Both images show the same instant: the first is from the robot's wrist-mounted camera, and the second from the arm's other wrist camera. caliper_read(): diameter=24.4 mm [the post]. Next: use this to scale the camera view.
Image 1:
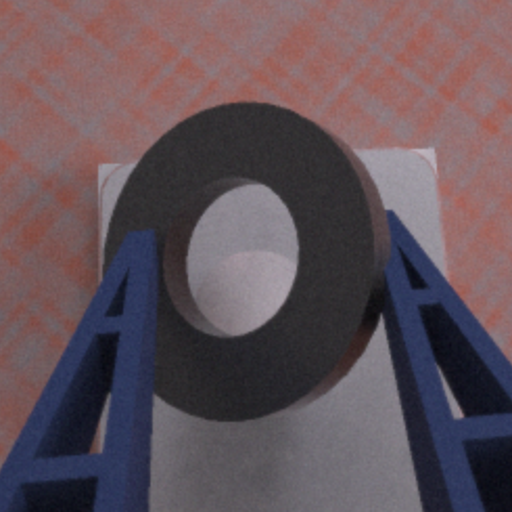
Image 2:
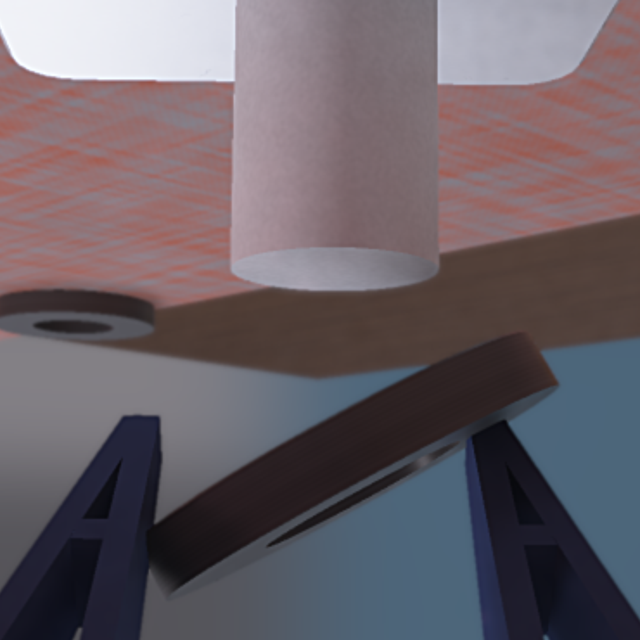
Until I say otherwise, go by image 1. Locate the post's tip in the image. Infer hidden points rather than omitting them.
(256, 313)
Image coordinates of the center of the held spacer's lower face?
(250, 259)
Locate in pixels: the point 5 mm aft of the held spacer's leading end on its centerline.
(235, 256)
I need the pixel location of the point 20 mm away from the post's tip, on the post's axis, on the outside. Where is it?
(254, 301)
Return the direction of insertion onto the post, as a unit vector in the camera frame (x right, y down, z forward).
[-0.03, 0.31, 0.95]
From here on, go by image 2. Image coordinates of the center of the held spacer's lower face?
(333, 440)
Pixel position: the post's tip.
(334, 270)
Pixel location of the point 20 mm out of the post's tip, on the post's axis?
(333, 440)
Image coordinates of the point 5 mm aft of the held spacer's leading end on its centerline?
(353, 476)
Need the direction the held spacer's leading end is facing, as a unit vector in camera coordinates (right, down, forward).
[-0.47, -0.86, 0.18]
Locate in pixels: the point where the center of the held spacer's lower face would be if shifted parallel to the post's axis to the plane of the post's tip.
(334, 283)
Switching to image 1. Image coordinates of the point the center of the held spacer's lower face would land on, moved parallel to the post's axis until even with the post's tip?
(252, 275)
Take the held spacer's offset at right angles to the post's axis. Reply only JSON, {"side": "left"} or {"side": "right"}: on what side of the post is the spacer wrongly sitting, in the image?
{"side": "left"}
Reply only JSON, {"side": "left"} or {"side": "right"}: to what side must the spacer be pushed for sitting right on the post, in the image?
{"side": "right"}
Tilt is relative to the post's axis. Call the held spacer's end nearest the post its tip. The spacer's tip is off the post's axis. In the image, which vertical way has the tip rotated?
Up
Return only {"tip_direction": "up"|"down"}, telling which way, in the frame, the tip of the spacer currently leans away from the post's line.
{"tip_direction": "up"}
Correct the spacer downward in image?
Yes
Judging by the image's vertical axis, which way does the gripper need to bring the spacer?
Down
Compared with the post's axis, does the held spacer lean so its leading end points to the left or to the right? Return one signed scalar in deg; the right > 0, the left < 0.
+29
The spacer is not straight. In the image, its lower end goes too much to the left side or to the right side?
right
